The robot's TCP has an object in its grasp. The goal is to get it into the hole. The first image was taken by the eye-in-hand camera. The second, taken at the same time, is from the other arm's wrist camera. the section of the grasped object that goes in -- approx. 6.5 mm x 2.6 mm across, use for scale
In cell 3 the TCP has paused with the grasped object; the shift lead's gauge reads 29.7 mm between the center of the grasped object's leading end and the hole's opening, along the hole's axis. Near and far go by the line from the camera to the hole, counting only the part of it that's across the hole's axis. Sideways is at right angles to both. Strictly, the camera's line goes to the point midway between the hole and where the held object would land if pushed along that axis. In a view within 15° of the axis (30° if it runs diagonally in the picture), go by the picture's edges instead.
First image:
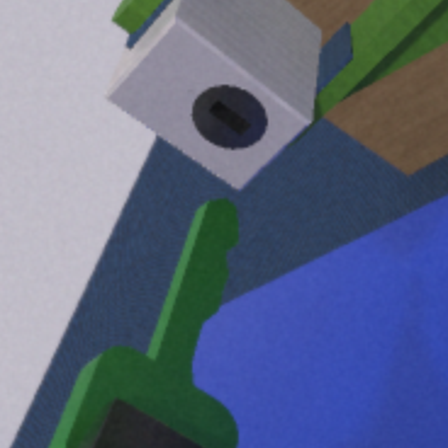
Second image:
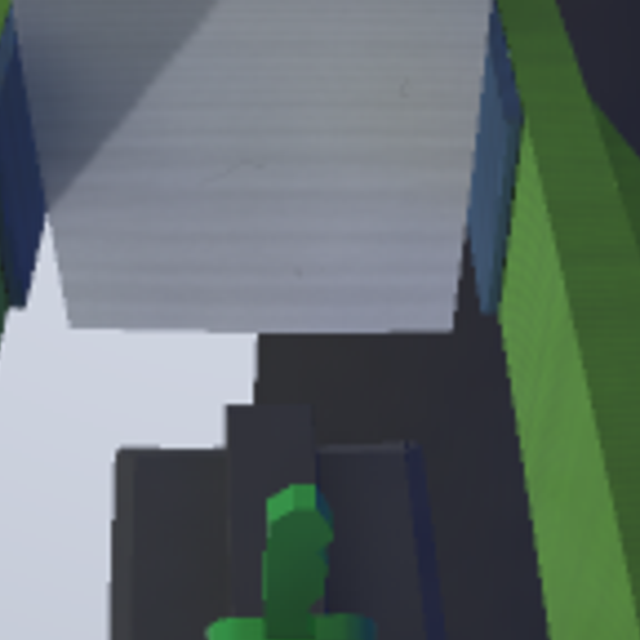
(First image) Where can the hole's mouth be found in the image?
(229, 118)
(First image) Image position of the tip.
(225, 206)
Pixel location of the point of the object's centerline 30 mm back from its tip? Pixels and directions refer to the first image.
(177, 358)
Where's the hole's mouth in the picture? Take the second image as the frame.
(303, 251)
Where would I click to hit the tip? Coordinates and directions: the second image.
(304, 496)
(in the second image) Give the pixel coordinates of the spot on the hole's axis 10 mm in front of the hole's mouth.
(303, 329)
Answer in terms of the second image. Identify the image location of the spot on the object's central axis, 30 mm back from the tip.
(294, 617)
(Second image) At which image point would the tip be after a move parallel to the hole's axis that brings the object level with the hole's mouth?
(305, 297)
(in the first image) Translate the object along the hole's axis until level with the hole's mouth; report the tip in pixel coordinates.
(247, 101)
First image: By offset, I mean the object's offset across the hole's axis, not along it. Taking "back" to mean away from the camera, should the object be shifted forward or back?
back
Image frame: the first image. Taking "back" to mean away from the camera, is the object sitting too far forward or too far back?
too far forward
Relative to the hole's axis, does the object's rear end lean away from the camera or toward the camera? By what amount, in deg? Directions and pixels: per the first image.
Away, 2 deg
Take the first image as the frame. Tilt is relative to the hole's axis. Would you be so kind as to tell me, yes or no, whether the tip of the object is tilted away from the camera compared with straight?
No
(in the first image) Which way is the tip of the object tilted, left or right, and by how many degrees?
Right, 3 degrees
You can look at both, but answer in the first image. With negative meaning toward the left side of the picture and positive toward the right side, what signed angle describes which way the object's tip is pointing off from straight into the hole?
+3°
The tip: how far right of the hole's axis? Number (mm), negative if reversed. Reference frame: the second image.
0.2
